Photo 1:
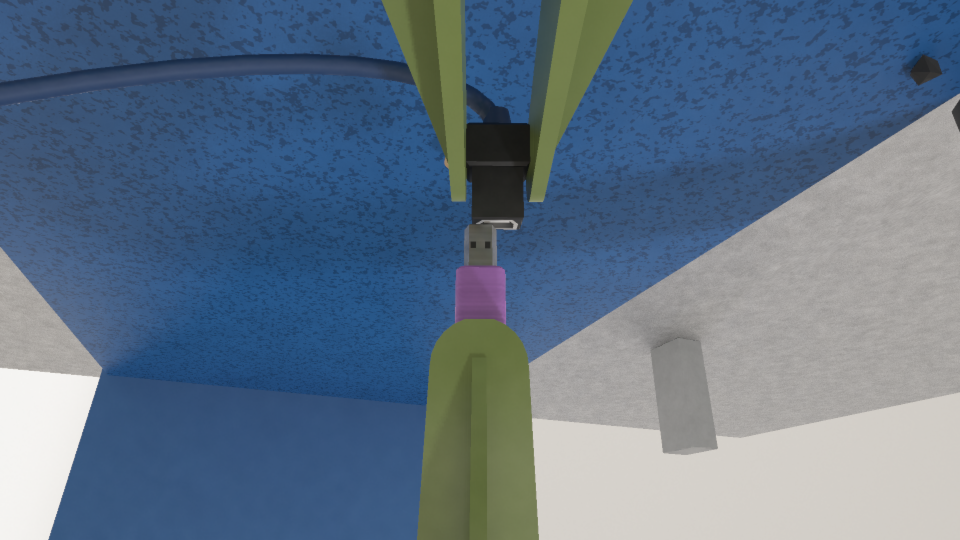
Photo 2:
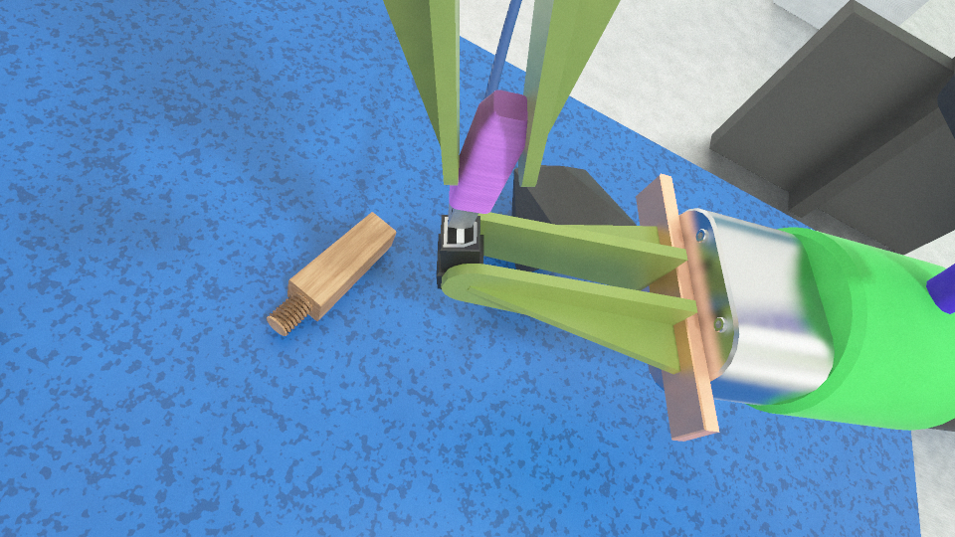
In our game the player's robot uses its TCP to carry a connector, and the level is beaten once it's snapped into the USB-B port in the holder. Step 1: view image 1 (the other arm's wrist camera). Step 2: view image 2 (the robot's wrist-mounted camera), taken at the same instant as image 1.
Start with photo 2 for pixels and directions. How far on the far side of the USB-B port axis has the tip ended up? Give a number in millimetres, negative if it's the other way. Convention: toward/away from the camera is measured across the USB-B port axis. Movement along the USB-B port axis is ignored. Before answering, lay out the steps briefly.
Photo 2: tip at (459, 217), USB-B port at (460, 232)
Photo 1: tip at (480, 230), USB-B port at (496, 224)
Let g be the gap along the axis, d the offset away from photo 2's camera, and s the offset to the right in photo 2
s ≈ -0.1 mm
In photo 2 it looks 4.3 mm out along the axis: 0.52 g + 0.85 d = 4.3
In photo 1 it looks 1.5 mm out along the axis: 0.97 g - 0.23 s = 1.5
Solving: g = 1.5 mm, d = 4.1 mm
Final answer: 4.1
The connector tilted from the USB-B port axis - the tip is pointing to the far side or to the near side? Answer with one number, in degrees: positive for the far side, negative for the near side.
1
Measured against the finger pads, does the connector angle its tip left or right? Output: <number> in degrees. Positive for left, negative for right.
14
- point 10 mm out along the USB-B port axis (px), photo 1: (496, 264)
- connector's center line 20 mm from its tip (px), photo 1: (480, 306)
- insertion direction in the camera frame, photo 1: [0.01, -0.99, 0.15]
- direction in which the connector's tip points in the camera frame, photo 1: [0.00, -0.92, 0.39]
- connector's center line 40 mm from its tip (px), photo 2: (500, 129)
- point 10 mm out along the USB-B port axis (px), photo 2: (460, 213)
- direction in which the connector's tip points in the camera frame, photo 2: [-0.27, 0.44, 0.86]
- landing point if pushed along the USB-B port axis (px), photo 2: (459, 220)
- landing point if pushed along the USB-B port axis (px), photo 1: (480, 224)
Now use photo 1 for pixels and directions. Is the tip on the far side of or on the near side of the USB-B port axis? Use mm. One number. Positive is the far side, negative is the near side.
0.2
